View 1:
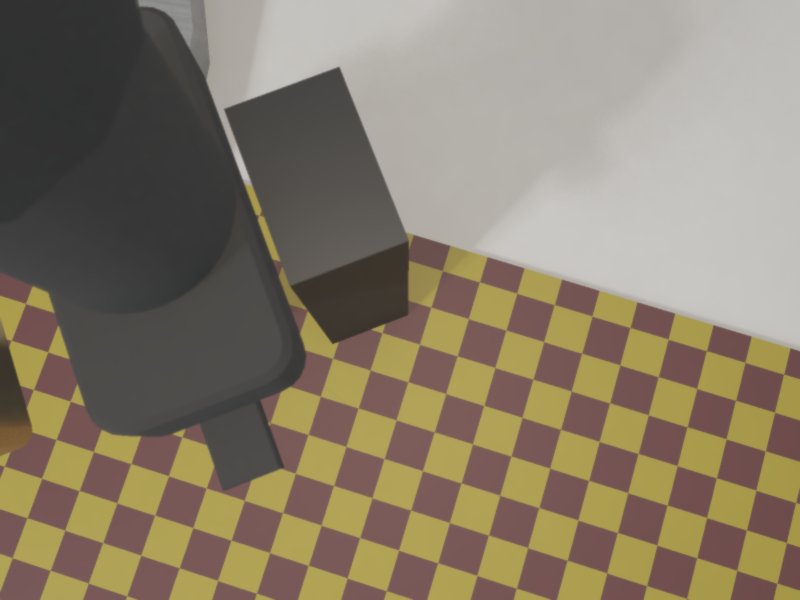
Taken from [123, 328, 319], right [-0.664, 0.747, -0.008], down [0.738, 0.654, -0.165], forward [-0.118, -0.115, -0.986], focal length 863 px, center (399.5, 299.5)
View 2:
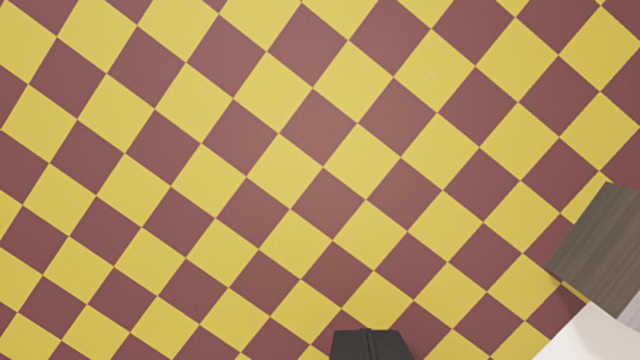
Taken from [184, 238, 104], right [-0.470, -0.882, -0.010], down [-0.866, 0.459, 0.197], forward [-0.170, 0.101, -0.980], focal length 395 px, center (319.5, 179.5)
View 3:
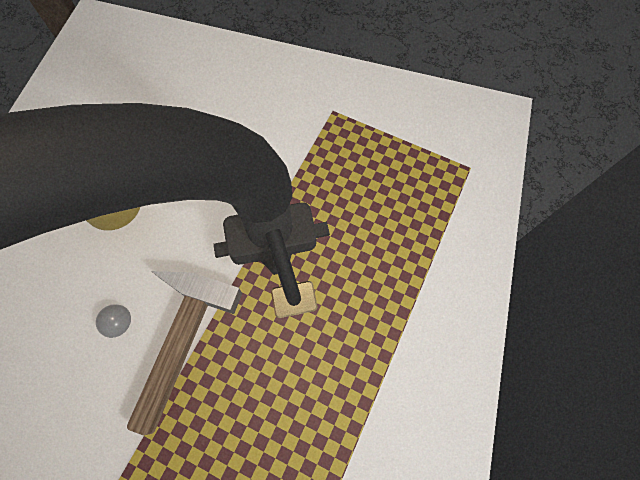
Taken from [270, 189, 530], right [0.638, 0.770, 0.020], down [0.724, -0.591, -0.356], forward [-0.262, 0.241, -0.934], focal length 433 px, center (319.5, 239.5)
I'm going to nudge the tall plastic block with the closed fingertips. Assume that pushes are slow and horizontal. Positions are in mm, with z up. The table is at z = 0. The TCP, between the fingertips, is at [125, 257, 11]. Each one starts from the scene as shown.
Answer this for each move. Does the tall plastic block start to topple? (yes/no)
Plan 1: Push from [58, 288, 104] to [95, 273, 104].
yes
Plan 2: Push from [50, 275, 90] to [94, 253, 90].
yes
